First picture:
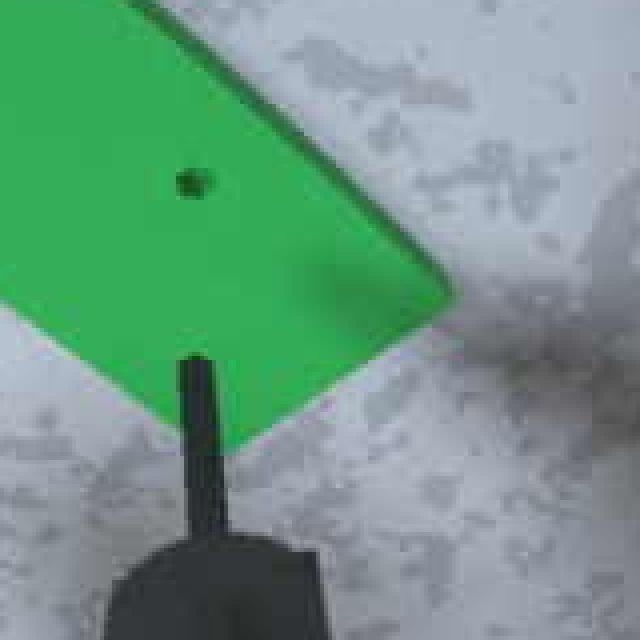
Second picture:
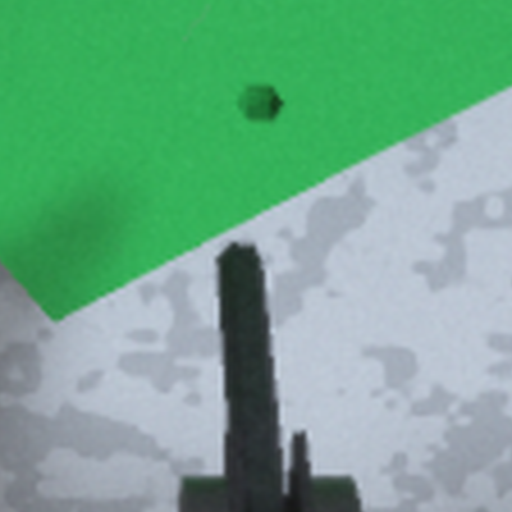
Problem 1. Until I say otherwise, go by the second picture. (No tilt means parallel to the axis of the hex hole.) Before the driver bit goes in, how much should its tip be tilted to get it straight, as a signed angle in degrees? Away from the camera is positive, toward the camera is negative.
+4°
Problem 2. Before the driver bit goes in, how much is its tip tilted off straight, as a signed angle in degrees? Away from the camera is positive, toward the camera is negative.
-4°
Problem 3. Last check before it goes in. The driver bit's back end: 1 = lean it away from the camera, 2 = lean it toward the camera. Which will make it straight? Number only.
2
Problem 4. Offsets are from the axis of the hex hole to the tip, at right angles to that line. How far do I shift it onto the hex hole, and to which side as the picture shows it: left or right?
2.6 mm to the right
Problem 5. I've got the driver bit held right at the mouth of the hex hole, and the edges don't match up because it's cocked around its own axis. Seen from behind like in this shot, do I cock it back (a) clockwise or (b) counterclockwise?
b
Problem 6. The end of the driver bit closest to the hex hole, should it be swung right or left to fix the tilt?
It should be swung right.
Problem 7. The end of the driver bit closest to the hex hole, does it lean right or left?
It leans left.
